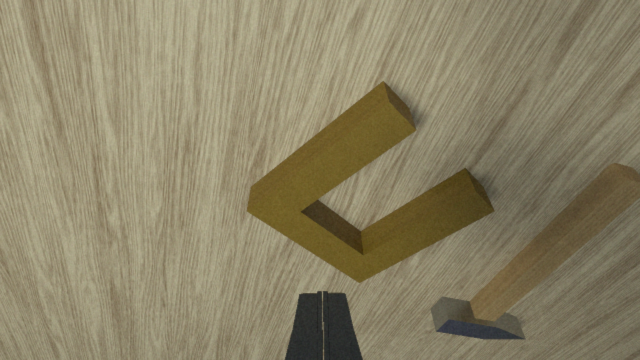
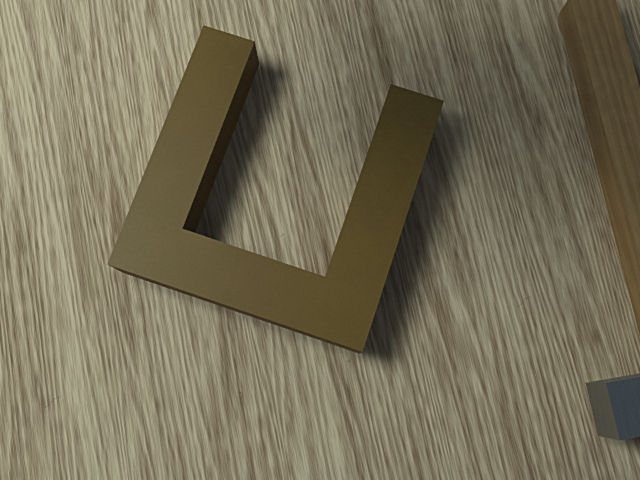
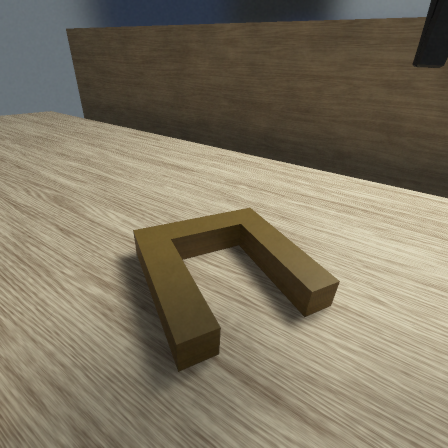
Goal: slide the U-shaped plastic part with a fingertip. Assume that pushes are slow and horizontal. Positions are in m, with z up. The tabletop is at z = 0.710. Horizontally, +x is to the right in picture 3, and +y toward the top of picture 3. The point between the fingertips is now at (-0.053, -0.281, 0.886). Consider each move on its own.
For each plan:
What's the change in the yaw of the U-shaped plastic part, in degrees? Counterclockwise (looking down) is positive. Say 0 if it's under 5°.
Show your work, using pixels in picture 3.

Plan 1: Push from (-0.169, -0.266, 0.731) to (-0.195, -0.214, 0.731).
Center of mass: (219, 257)
Path: (229, 246) to (206, 219)
Looking along the push, its line passes 0.013 m right of the center of mass.
Pushing on the right turns it counterclockwise.
Answer: 10

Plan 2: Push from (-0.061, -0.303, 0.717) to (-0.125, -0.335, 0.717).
Center of mass: (219, 257)
Path: (350, 288) to (286, 314)
Looking along the push, its line passes 0.077 m left of the center of mass.
Pushing on the left turns it clockwise.
Answer: -23
